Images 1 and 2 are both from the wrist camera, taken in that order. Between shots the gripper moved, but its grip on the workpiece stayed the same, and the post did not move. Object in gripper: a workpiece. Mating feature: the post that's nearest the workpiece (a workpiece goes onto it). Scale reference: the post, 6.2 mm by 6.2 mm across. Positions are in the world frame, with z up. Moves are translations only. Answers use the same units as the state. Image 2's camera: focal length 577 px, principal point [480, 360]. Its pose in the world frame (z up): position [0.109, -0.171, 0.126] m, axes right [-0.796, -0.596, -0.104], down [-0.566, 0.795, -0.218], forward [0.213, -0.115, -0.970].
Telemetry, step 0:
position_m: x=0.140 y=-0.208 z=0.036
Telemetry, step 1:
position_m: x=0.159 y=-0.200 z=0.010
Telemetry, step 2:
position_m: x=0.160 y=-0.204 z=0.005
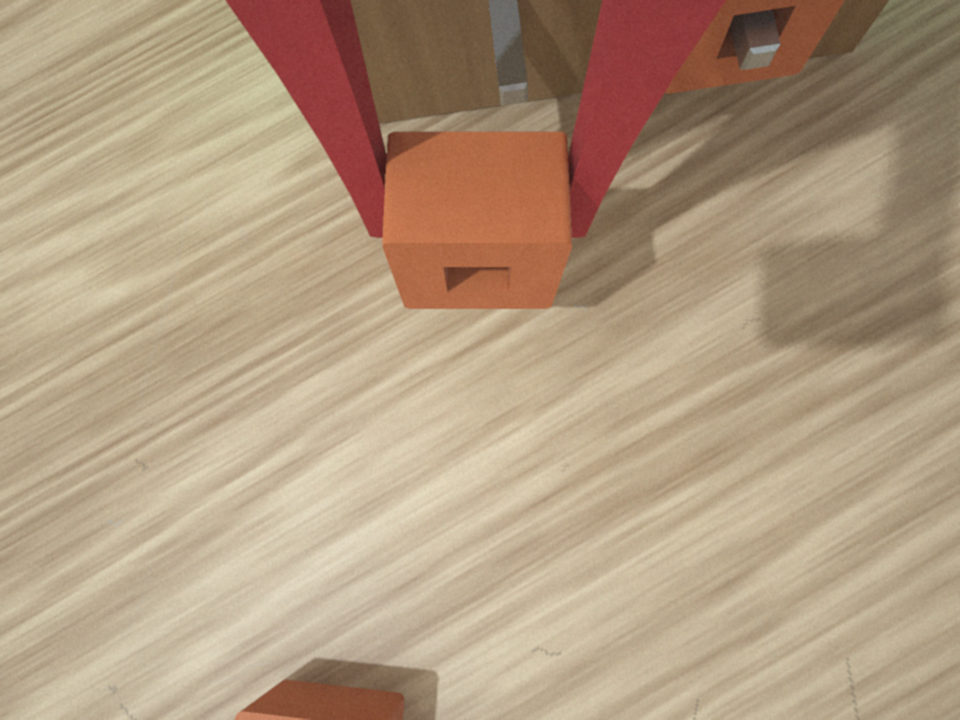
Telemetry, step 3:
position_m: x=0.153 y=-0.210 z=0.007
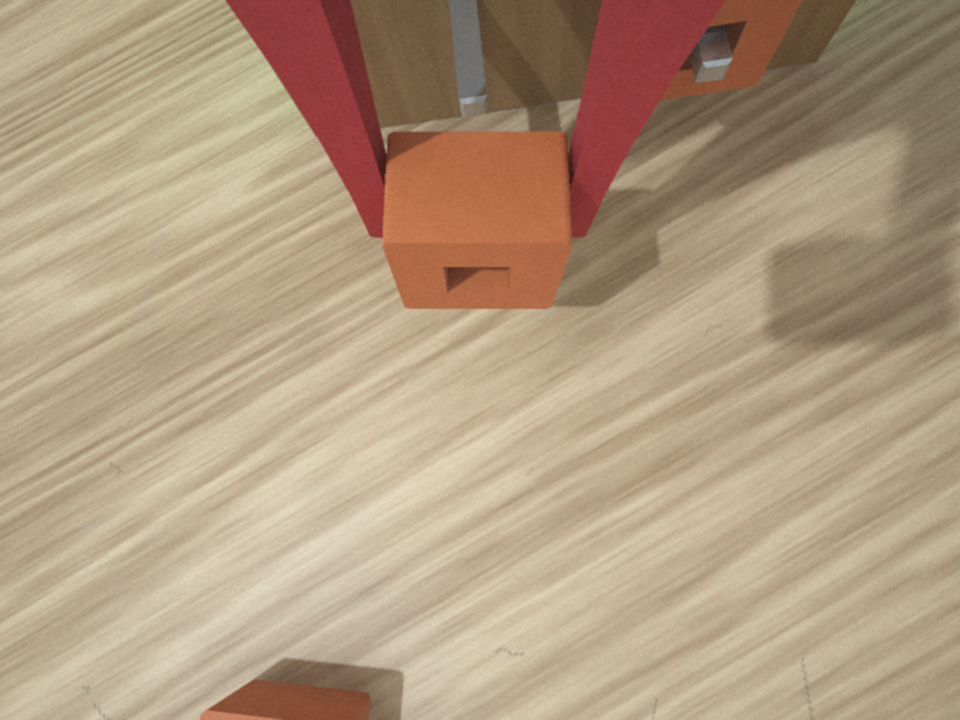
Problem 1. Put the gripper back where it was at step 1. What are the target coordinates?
x=0.159 y=-0.200 z=0.010
